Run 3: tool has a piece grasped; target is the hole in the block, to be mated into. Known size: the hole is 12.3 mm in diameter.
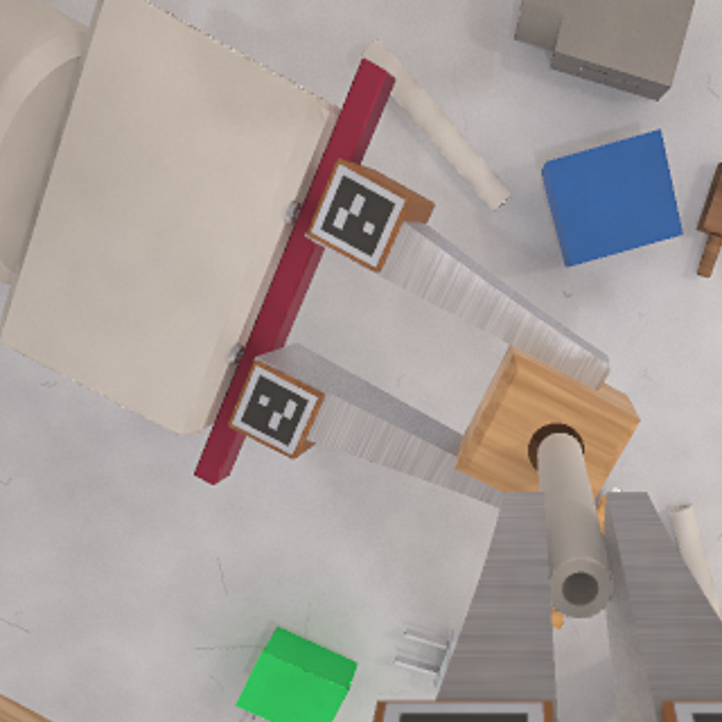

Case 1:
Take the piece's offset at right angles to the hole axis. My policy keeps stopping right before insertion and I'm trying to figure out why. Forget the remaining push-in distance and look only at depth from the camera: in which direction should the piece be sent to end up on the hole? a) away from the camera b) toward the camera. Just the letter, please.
b
